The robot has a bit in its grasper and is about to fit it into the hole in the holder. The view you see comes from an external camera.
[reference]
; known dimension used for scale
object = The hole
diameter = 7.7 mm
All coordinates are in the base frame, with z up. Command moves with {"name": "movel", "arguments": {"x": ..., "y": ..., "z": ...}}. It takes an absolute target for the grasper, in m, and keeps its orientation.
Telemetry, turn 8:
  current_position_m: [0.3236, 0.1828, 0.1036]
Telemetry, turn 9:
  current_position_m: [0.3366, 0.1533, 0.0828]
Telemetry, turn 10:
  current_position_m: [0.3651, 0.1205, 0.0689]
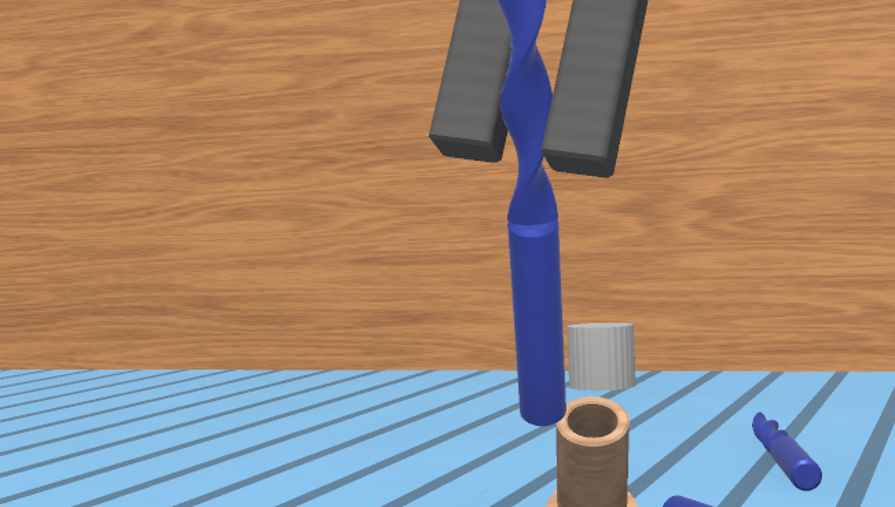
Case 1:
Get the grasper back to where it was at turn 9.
{"name": "movel", "arguments": {"x": 0.3366, "y": 0.1533, "z": 0.0828}}
